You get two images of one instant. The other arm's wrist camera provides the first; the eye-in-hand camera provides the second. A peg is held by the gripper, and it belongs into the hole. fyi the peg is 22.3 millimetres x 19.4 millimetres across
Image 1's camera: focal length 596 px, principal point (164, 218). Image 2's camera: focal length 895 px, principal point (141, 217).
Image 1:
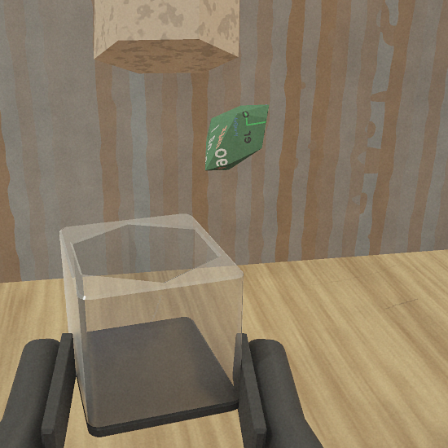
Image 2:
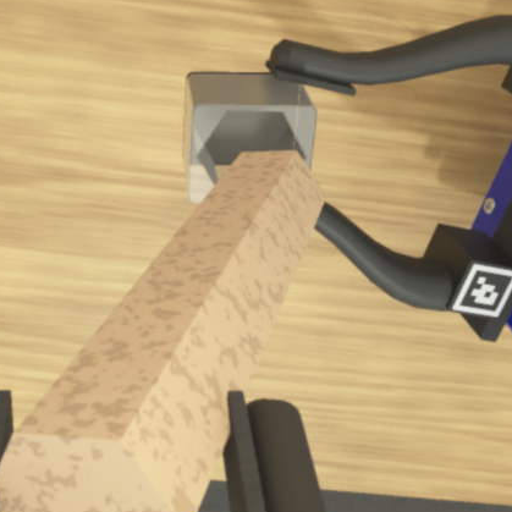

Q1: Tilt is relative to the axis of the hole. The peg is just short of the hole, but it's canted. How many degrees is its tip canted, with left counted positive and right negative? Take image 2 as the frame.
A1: -15°
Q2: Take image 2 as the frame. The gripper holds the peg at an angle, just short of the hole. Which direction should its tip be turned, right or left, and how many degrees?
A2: Left, 15 degrees
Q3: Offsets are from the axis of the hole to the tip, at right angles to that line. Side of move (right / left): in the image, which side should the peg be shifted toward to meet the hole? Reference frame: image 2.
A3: Left
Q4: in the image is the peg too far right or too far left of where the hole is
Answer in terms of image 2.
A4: too far right
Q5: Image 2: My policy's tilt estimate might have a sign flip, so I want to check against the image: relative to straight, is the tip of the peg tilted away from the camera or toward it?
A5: The tip is tilted away from the camera.
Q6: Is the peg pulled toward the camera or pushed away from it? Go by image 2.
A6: pulled
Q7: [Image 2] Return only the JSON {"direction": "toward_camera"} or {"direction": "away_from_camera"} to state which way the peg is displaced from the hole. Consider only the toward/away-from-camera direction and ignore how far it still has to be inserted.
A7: {"direction": "toward_camera"}
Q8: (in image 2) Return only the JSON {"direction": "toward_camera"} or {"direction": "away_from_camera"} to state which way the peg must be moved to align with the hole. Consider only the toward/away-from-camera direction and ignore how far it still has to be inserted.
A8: {"direction": "away_from_camera"}
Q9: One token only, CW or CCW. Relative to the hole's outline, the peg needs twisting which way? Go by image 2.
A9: CW
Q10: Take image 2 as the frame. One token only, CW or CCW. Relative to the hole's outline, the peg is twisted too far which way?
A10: CCW
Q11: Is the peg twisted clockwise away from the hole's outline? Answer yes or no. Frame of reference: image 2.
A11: No
